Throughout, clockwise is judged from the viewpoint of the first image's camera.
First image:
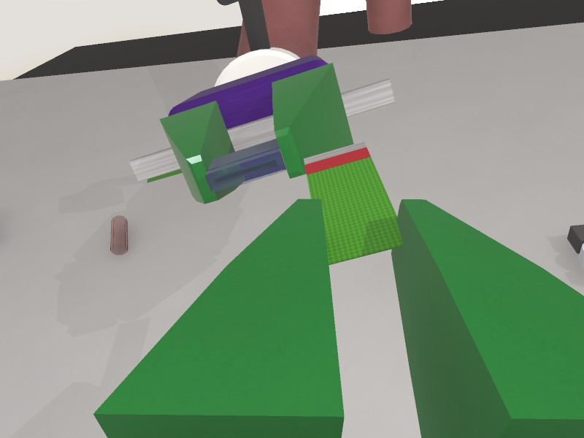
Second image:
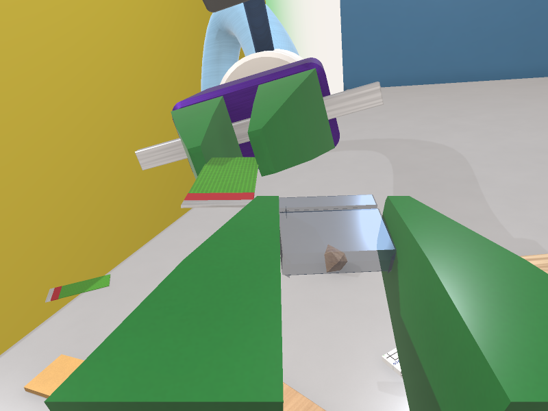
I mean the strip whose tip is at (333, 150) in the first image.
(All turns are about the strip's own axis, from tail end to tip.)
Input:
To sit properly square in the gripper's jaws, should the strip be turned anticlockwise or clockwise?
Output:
clockwise

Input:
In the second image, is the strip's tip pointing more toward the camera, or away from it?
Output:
toward
